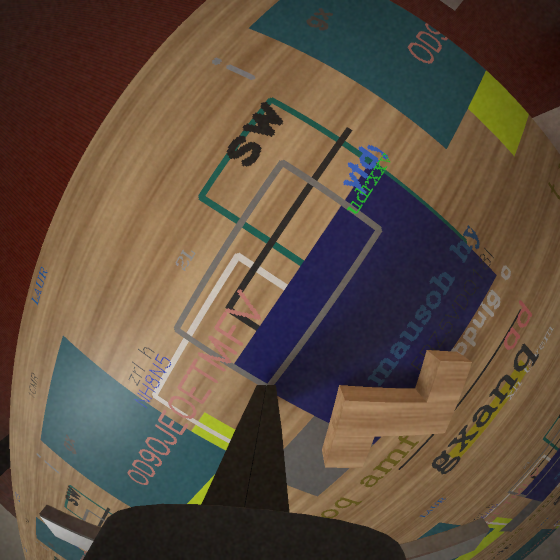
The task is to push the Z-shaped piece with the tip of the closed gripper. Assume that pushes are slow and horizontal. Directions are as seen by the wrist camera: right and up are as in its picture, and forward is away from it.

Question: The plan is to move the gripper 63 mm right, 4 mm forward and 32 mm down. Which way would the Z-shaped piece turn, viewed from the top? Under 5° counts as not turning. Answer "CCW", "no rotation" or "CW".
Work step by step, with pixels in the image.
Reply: The push goes from (267, 397) to (373, 438).
In the image, it goes mostly right.
The center of mass is at (396, 412). Projected to the push's height, it's at (393, 408).
The push's line passes below the center of mass.
Pushing right, below the center of mass, turns it counterclockwise.
Answer: CCW

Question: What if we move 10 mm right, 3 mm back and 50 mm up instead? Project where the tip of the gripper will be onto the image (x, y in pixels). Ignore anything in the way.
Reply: (285, 306)

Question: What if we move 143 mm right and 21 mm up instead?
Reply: (492, 345)
